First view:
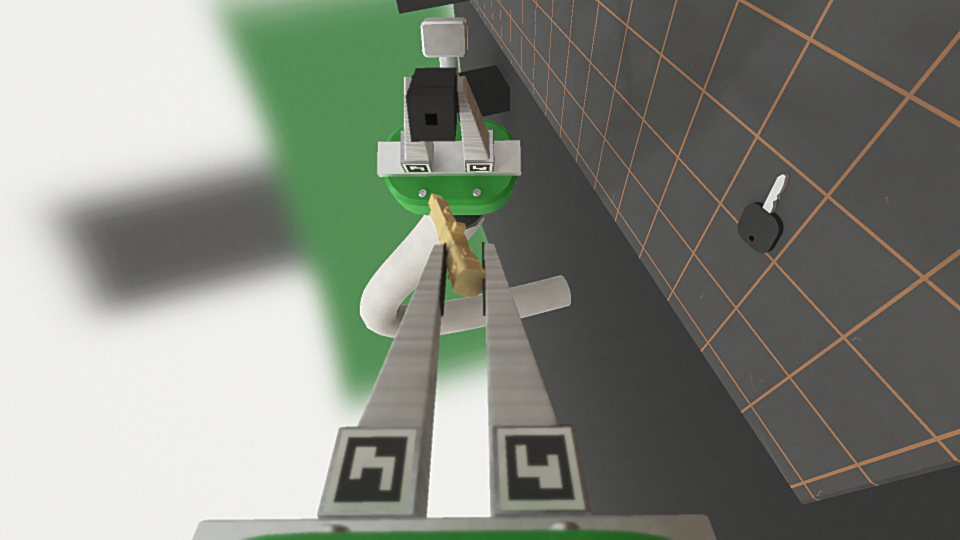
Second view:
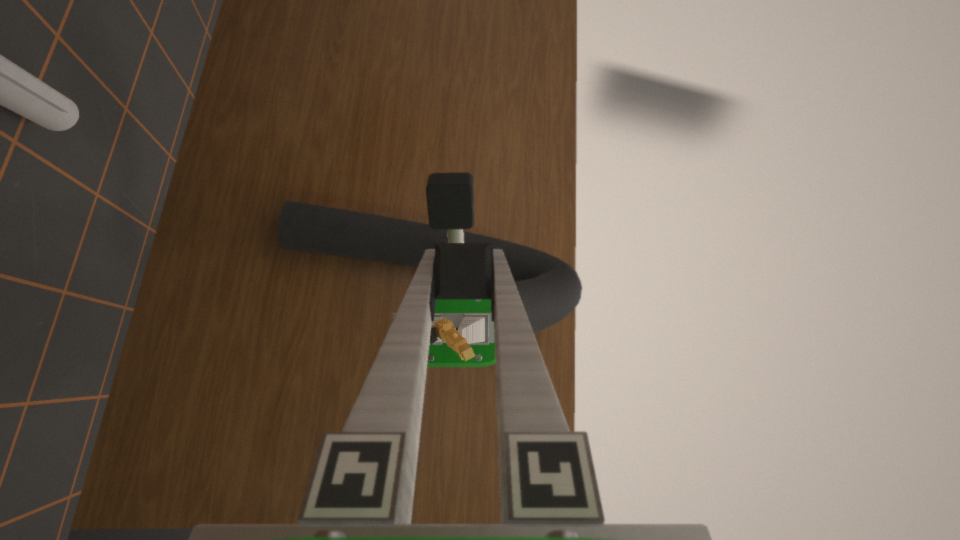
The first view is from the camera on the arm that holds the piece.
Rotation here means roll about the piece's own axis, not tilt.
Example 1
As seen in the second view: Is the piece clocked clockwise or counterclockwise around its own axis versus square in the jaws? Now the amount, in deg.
Counterclockwise, 23 degrees
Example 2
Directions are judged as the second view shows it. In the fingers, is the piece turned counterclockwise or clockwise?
Counterclockwise
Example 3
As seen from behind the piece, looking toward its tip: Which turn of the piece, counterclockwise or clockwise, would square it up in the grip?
Counterclockwise
